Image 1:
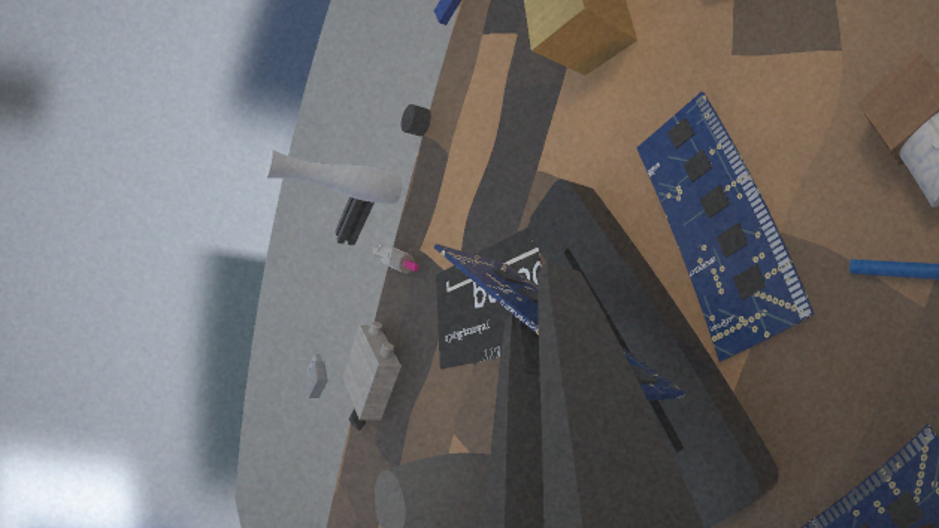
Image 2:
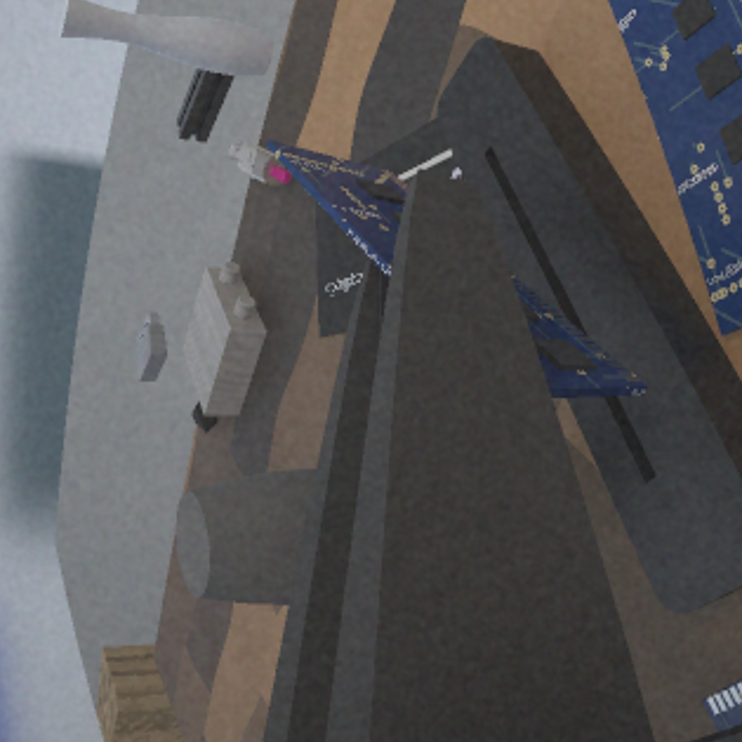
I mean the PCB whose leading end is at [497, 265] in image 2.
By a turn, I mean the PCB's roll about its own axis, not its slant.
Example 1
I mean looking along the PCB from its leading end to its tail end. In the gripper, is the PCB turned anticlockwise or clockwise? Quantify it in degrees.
Clockwise, 21°
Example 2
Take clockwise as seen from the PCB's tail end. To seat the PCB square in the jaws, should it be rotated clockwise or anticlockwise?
Clockwise
